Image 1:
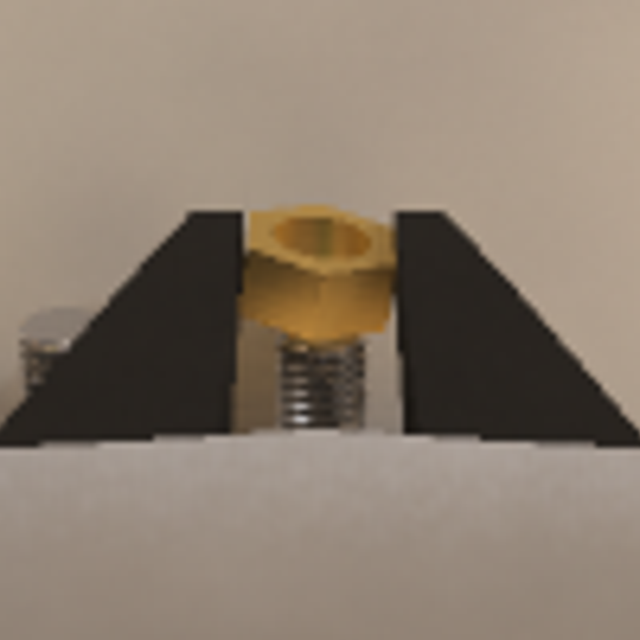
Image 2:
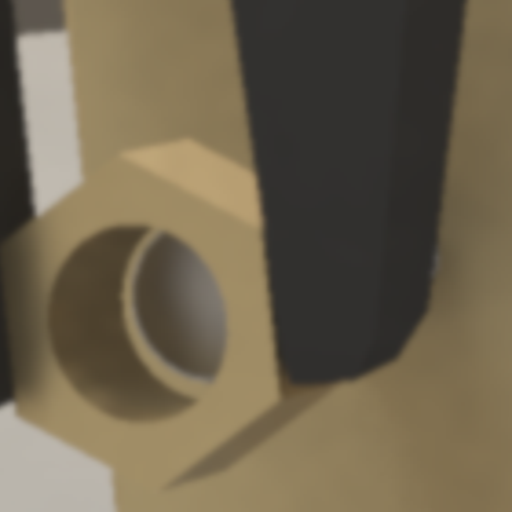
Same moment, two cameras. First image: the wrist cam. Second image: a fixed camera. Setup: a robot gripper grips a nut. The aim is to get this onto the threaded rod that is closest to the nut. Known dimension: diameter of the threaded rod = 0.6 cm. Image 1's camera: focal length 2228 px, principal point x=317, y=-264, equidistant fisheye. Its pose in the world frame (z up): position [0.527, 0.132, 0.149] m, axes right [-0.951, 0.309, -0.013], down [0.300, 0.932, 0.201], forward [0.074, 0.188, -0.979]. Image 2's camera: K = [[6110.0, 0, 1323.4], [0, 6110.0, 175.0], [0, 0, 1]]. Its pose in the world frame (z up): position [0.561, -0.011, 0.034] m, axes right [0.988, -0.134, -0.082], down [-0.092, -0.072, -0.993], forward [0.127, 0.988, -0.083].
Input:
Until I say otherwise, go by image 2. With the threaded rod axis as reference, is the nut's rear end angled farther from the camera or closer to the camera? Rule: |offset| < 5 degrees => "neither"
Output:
farther

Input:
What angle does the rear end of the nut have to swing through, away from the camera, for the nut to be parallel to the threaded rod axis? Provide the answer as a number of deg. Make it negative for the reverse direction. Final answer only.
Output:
-7

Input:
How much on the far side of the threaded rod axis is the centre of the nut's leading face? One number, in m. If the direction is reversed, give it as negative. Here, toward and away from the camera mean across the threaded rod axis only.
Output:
-0.0006
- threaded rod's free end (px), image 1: x=322, y=329
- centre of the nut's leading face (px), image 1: x=312, y=307
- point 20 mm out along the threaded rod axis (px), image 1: x=322, y=45
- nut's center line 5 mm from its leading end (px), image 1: x=322, y=239
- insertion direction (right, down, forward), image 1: [0.00, 0.98, 0.20]
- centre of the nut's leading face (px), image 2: x=211, y=304
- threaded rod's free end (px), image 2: x=210, y=298
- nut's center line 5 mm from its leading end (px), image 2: x=138, y=323
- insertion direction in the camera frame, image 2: [0.18, -0.10, 0.98]
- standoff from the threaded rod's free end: 0.0016 m
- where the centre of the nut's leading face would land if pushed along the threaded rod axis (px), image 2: x=228, y=298
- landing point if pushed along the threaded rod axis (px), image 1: x=312, y=329
